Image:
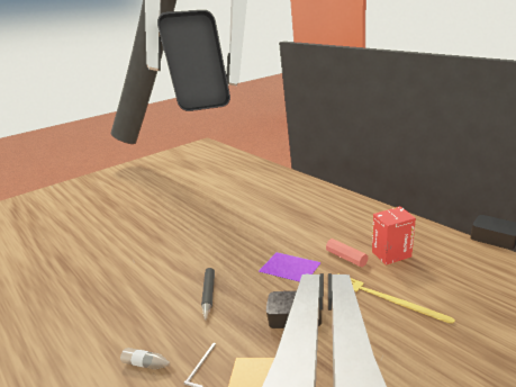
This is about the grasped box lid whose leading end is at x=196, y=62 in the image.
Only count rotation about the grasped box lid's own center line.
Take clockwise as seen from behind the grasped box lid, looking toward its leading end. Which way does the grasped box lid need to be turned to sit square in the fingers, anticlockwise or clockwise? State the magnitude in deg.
anticlockwise, 16.7°

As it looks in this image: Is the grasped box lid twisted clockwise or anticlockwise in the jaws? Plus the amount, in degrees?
anticlockwise, 16.7°

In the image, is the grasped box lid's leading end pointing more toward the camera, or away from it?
toward

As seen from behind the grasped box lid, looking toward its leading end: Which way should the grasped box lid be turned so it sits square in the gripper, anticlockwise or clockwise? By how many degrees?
anticlockwise, 16.7°

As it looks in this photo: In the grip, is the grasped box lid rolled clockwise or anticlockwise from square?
anticlockwise
